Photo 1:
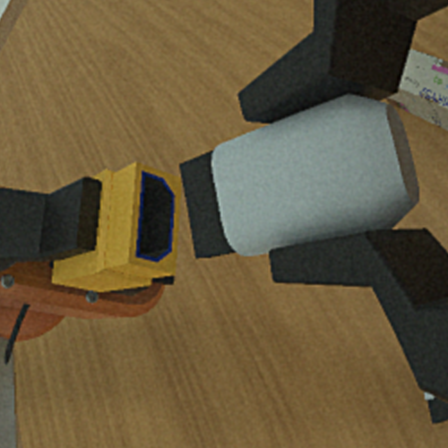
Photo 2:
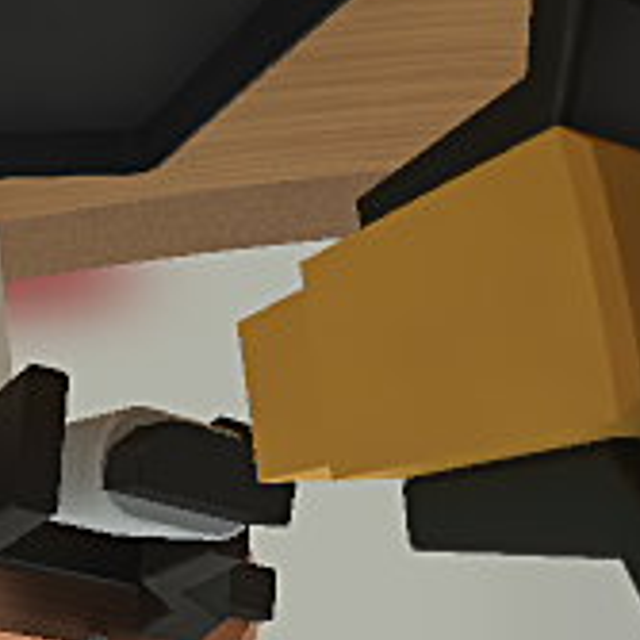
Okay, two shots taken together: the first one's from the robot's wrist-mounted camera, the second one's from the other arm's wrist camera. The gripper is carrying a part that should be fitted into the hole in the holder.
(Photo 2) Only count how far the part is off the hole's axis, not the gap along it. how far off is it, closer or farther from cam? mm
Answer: closer, 4.4 mm
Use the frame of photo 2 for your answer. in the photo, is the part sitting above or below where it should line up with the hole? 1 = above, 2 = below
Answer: 2
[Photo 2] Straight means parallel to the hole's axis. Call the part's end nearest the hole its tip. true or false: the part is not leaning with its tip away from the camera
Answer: true
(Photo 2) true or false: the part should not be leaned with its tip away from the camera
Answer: false
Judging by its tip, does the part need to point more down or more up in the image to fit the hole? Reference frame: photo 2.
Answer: up
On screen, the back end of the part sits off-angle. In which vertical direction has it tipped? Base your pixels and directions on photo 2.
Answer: Up
